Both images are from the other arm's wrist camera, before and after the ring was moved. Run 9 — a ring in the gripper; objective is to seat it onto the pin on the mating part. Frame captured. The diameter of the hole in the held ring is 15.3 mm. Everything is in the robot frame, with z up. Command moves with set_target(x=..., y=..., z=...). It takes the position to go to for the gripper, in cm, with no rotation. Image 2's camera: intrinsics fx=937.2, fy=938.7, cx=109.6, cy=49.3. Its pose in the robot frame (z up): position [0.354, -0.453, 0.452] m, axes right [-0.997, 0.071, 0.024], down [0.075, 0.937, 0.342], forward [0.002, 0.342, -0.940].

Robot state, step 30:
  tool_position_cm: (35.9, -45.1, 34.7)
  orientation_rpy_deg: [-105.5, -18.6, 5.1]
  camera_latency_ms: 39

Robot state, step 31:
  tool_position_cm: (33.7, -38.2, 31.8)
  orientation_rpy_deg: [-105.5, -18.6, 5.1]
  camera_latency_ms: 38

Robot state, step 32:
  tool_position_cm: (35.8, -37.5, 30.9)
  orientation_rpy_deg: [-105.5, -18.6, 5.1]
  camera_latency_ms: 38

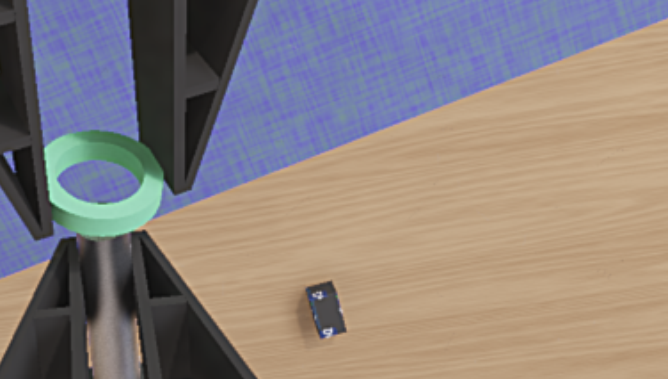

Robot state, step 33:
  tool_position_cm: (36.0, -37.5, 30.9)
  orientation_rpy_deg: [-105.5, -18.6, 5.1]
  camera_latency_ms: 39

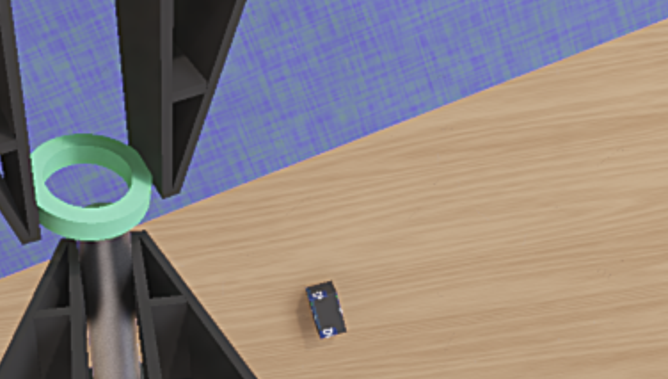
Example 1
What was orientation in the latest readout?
[-105.5, -18.6, 5.1]
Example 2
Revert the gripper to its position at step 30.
set_target(x=35.9, y=-45.1, z=34.7)
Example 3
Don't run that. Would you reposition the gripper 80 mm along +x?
set_target(x=44.0, y=-37.5, z=30.9)
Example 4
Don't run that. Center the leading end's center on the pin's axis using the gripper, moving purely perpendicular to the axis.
set_target(x=35.8, y=-37.4, z=31.1)
